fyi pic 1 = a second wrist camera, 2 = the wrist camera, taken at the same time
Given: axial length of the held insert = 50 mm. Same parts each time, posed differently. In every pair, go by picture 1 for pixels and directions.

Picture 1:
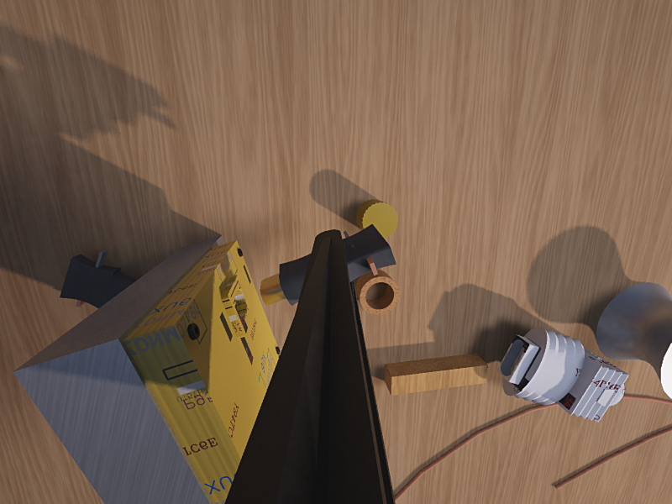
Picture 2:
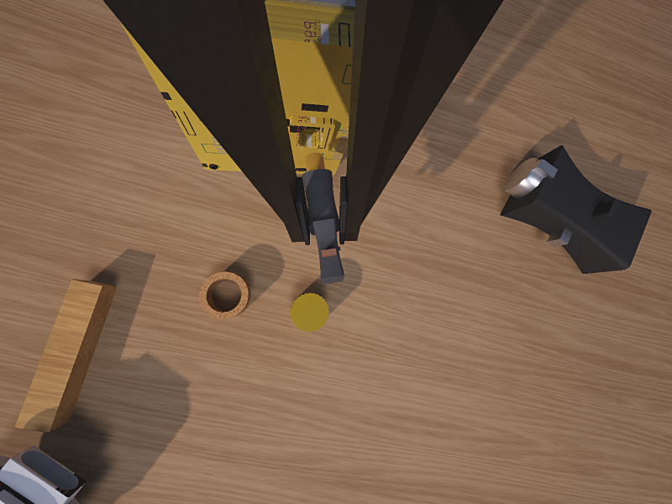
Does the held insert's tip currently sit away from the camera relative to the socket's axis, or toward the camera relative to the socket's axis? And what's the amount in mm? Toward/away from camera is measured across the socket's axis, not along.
Toward, 1.4 mm

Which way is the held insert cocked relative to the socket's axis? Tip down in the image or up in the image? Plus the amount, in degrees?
Down, 6°

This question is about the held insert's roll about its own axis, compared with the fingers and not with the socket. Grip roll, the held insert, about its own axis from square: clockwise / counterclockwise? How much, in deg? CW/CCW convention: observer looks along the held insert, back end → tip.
0°

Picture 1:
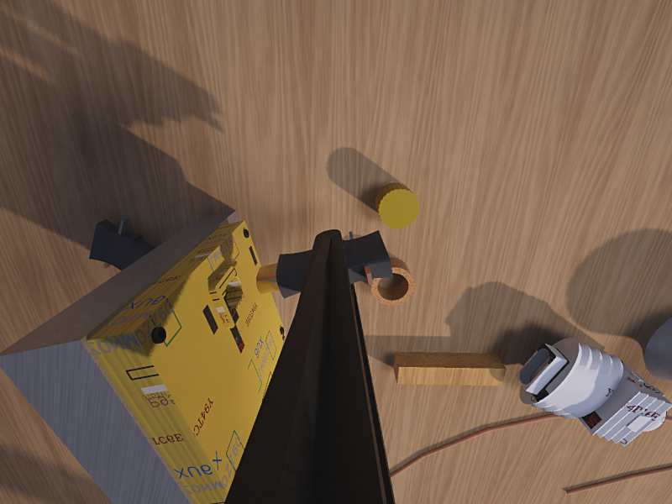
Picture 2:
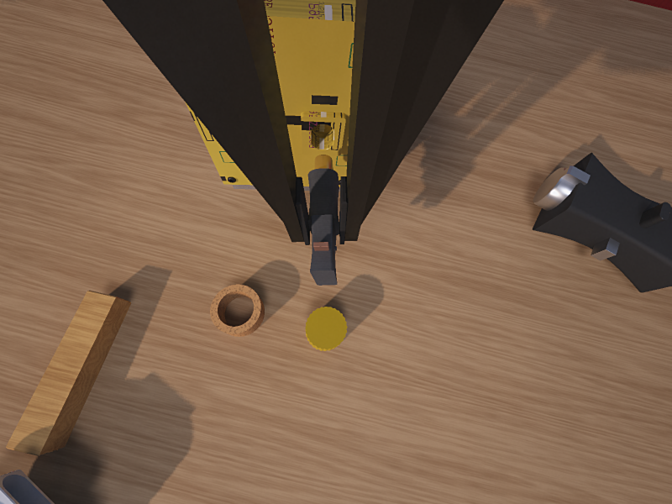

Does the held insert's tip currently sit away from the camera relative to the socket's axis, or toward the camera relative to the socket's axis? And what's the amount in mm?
Away, 3.5 mm

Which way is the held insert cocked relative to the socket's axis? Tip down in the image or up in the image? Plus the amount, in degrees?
Down, 1°

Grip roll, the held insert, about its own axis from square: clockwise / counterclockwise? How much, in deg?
Counterclockwise, 3°
